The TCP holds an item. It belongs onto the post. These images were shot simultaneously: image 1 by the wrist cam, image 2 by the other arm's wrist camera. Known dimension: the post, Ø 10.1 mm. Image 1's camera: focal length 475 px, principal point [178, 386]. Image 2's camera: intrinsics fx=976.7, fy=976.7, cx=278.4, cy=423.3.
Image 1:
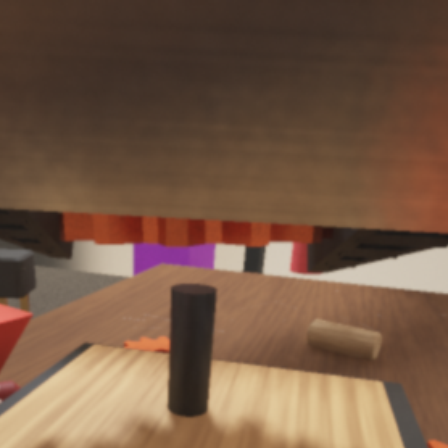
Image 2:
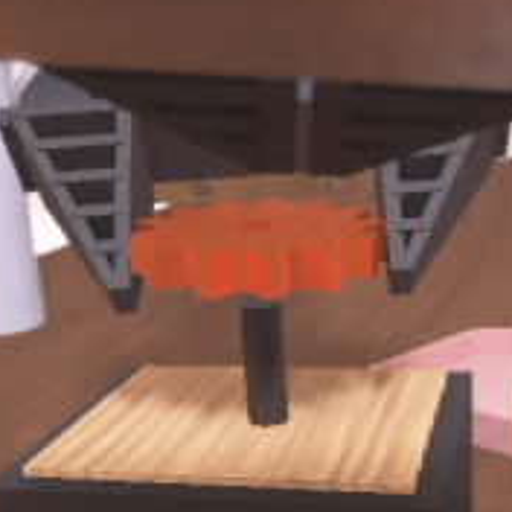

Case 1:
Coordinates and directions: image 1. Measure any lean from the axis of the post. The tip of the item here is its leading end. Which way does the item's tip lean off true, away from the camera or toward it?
Toward
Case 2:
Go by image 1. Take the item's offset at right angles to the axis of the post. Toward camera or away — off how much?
3.8 mm away from the camera.
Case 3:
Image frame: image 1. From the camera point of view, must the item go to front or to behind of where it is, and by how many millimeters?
To front, 3.8 mm
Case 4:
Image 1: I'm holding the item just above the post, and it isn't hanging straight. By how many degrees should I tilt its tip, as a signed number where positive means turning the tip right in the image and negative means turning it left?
-3°
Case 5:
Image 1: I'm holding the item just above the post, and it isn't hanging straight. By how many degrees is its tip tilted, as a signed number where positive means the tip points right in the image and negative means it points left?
3°
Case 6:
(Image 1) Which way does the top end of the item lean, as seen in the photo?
Left
